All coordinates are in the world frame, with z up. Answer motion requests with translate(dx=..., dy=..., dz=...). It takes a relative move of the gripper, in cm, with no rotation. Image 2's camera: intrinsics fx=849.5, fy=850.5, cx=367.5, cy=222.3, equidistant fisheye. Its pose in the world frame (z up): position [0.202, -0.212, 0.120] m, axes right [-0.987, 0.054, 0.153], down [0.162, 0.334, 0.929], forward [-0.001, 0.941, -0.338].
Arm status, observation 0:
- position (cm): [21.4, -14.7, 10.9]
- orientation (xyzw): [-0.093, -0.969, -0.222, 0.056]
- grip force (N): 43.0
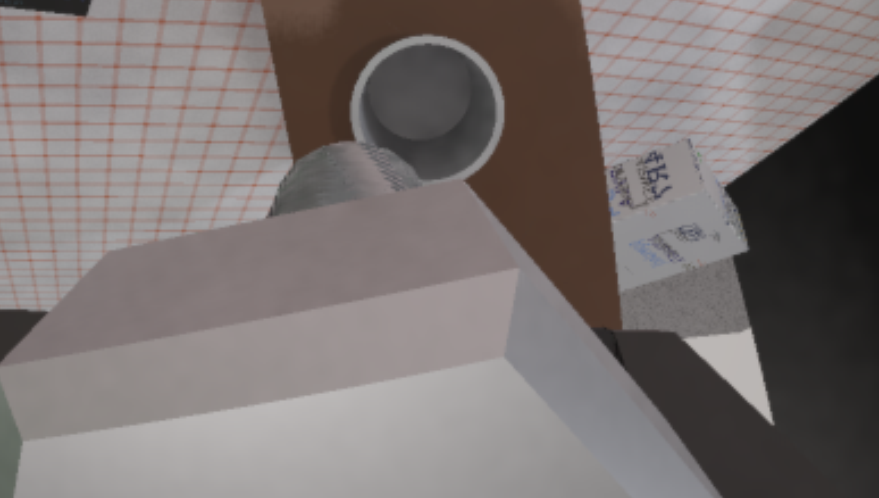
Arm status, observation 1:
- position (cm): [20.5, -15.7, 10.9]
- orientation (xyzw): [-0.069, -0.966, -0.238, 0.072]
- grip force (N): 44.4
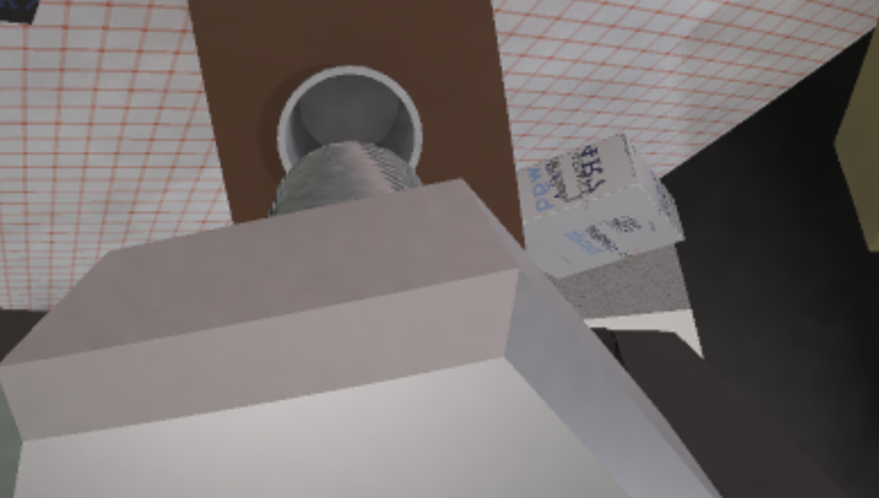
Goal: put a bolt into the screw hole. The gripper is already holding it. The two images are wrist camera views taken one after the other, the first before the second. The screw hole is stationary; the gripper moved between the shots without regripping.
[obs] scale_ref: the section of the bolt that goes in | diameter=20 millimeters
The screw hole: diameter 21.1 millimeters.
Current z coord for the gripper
10.9
